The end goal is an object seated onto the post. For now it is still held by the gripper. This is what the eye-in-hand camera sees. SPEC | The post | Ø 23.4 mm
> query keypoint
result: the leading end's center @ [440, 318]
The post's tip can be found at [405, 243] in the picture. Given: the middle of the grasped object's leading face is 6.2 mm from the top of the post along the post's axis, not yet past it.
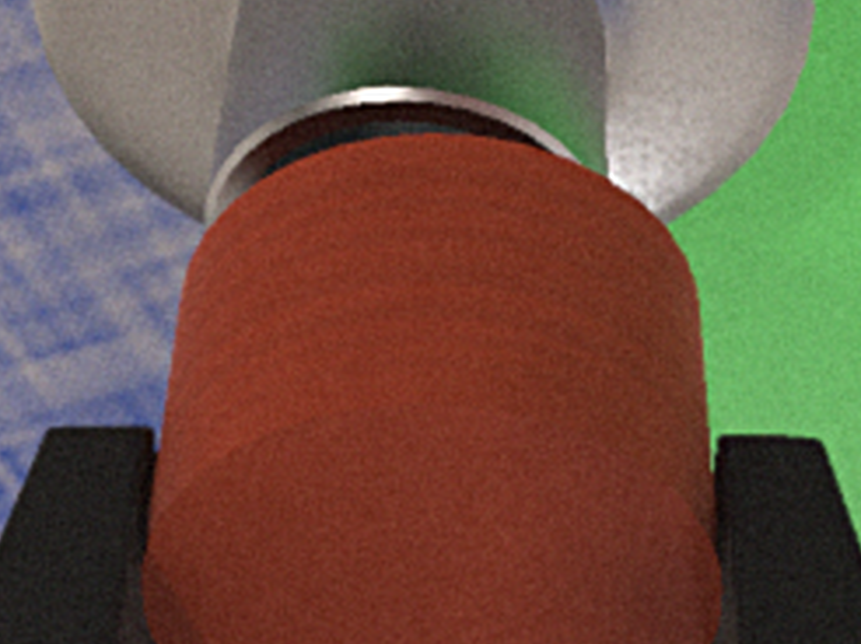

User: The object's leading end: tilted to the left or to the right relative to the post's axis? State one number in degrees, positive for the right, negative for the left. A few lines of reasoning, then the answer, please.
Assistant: Leading end at [440, 318]
10 mm back along its center line: [435, 471]
If it were straight, that would be at [432, 471]
The difference has a component of 3.1 px to the right
At about 19.33 px/mm, that's 3.1 / 19.33 = 0.2 mm
Its back end leans asin(0.2 / 10) = 1° that way, so its leading end points to the left
Final answer: -1
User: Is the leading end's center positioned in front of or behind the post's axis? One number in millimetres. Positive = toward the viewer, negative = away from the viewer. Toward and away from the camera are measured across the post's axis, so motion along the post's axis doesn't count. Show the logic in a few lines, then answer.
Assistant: Leading end at [440, 318], post at [405, 243]
Gap along the axis ≈ 6.2 mm
Pushed straight on, it lands at [444, 232]
Its miss has a component of 13.1 px toward the viewer
Scale that way ≈ 12.32 px/mm
Offset = 13.1 / 12.32 = 1.1 mm
Final answer: 1.1
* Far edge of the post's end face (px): [398, 375]
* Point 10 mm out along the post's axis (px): [396, 384]
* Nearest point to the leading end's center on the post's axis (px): [400, 329]
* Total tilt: 1°
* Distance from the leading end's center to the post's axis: 2.4 mm
